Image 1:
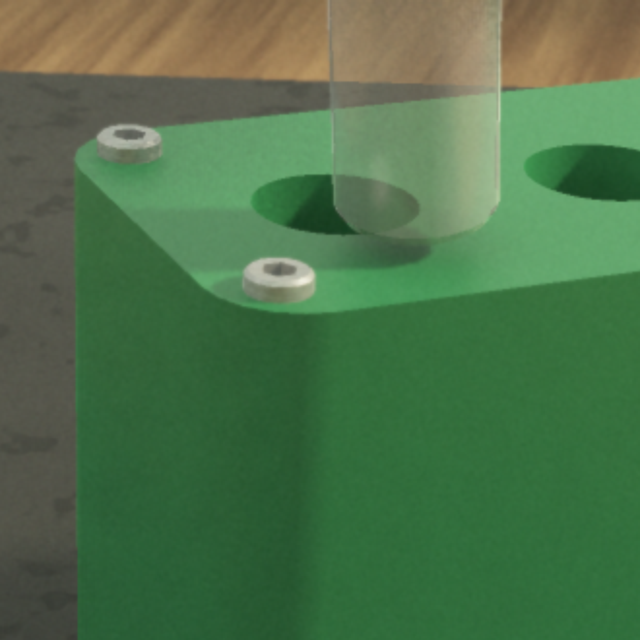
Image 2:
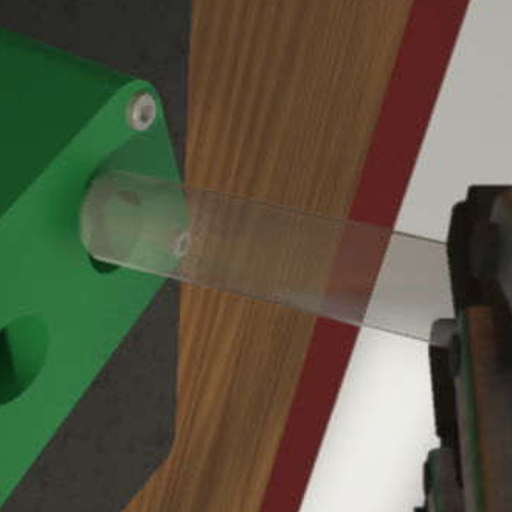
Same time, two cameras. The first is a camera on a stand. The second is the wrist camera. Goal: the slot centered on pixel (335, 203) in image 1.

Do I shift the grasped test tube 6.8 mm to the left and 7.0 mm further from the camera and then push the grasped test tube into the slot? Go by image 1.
Not yet. Tilt the grasped test tube's back end 4° to the right and 8° further from the camera, pivoting on its tip. Then make that move, and guide it straight in.
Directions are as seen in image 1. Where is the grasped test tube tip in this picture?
(416, 209)
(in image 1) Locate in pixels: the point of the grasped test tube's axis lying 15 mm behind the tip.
(414, 38)
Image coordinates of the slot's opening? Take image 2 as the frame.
(117, 232)
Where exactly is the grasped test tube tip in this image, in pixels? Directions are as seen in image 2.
(104, 214)
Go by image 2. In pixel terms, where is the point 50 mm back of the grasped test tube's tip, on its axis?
(431, 291)
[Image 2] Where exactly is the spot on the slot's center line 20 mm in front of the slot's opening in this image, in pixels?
(224, 277)
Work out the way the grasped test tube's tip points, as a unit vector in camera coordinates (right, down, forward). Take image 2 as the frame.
[-0.95, -0.25, 0.21]
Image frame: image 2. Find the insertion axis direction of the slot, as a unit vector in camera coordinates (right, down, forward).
[-0.90, -0.38, 0.19]
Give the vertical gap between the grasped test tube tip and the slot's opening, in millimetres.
2.5 mm
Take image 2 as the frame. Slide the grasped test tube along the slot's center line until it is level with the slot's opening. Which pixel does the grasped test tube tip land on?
(90, 208)
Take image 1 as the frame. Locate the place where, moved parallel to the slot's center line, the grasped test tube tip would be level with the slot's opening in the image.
(414, 238)
